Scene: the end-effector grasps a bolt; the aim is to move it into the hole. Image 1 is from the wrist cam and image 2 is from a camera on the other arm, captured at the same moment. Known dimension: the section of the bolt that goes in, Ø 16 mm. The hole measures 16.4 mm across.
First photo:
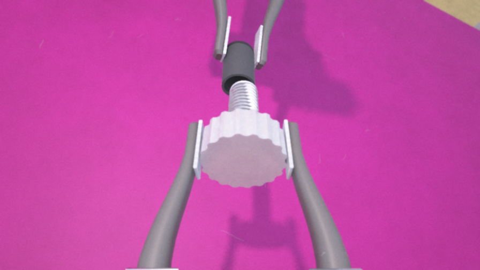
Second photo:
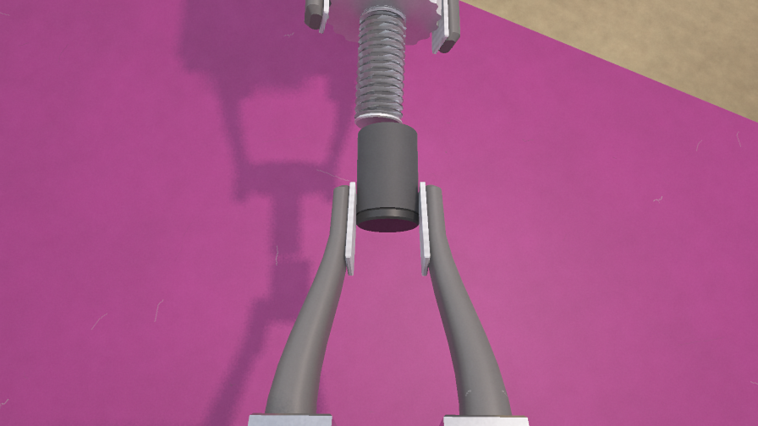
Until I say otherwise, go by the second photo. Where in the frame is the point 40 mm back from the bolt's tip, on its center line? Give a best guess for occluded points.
x=383, y=9

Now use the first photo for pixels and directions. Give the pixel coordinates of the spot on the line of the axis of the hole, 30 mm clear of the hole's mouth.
x=237, y=128

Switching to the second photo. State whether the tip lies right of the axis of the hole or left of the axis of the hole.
left

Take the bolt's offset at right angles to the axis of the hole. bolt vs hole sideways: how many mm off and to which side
3.0 mm, left

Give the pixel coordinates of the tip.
x=378, y=124

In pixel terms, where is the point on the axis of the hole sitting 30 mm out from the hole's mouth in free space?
x=387, y=55

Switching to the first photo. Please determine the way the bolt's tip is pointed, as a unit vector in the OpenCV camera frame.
[0.01, -0.73, 0.69]

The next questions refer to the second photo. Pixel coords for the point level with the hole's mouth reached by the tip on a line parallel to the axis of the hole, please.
x=378, y=135

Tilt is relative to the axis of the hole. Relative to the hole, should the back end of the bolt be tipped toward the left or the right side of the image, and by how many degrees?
Toward the left side, 2 degrees

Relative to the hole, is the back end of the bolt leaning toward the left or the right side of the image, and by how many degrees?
Toward the right side, 2 degrees

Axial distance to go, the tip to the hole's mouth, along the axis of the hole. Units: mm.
3.6 mm

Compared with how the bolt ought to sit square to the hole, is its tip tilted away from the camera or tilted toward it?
Away from the camera

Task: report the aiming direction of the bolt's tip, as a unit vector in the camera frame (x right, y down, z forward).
[-0.04, 0.99, -0.13]

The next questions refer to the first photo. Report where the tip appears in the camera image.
x=243, y=91

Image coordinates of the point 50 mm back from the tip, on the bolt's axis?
x=243, y=161

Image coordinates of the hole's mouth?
x=238, y=86

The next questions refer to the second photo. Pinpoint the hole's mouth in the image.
x=387, y=135

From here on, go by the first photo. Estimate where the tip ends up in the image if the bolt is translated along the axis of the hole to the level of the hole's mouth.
x=243, y=86
